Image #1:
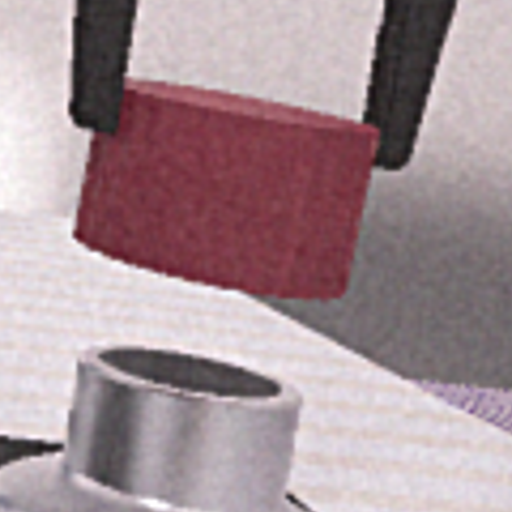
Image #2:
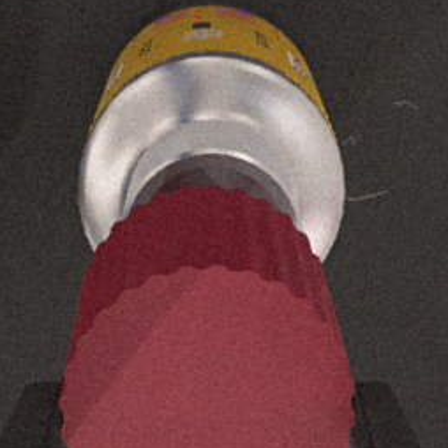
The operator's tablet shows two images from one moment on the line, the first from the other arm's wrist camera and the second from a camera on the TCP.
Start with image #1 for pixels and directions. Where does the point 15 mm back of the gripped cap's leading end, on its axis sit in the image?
(225, 167)
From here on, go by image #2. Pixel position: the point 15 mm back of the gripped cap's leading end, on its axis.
(206, 364)
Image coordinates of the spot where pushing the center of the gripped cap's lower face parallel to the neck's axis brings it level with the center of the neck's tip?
(205, 254)
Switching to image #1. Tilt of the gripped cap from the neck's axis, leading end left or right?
Left
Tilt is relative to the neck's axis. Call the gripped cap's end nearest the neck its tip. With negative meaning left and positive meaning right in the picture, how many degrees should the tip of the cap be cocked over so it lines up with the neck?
2°
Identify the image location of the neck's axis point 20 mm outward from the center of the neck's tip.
(210, 246)
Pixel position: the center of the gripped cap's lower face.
(206, 262)
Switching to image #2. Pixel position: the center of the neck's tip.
(211, 242)
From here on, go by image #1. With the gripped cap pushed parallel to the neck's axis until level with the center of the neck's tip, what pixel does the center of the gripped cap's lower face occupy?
(188, 375)
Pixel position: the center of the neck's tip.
(189, 372)
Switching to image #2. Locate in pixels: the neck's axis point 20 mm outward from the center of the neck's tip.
(212, 299)
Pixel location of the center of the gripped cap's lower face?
(204, 306)
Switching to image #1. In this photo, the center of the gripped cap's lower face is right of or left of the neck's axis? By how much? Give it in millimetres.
0 mm
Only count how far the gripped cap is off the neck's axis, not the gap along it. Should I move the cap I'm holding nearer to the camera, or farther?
I should move it farther.
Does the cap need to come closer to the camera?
No.
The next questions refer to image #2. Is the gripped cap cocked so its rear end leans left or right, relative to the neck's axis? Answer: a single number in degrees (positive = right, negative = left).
1
